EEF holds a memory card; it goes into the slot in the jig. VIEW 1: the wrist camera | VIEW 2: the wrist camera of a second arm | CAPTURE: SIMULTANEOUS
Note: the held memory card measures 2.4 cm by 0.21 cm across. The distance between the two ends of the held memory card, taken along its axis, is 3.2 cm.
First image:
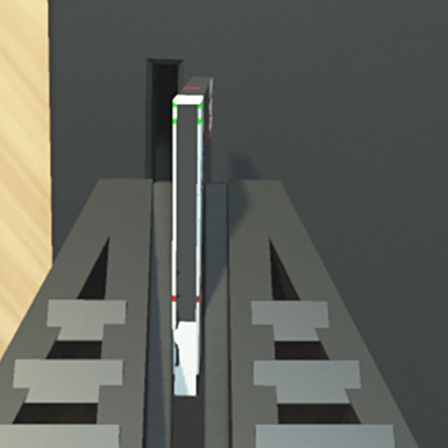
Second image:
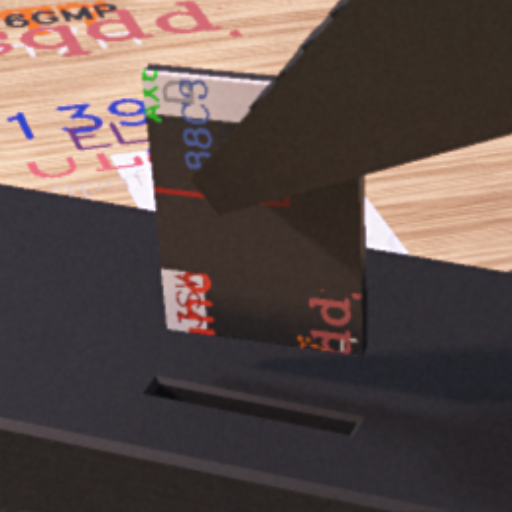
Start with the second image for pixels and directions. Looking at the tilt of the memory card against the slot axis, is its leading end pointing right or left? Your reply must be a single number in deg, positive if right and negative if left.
+3

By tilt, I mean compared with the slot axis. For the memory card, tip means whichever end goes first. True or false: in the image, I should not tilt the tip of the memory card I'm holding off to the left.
False

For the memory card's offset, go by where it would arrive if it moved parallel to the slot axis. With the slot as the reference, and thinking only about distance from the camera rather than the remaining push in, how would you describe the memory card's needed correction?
Closer to the camera

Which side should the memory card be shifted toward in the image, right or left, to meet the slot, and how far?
Left, 2 mm

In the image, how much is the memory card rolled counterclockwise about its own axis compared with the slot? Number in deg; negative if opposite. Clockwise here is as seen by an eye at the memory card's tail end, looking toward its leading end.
+1
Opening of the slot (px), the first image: [163, 173]
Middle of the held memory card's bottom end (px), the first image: [201, 187]
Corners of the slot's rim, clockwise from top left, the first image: [151, 64], [178, 65], [174, 276], [149, 276]
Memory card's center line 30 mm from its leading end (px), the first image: [187, 248]
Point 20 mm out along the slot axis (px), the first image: [154, 214]
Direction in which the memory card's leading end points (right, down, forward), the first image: [0.01, -0.23, 0.97]
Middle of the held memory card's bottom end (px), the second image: [266, 338]
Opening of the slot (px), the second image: [252, 405]
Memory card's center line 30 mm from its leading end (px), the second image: [251, 94]
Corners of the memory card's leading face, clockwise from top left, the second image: [173, 321], [367, 347], [362, 357], [167, 330]
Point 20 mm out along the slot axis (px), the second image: [252, 252]
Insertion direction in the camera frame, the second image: [-0.01, 0.76, 0.66]
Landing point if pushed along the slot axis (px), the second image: [266, 386]
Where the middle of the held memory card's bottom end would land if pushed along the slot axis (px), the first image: [201, 176]

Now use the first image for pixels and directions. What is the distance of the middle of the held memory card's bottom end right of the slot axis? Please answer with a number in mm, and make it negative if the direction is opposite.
+4

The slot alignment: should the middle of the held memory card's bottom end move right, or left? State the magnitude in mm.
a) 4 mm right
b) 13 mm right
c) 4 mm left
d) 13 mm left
c
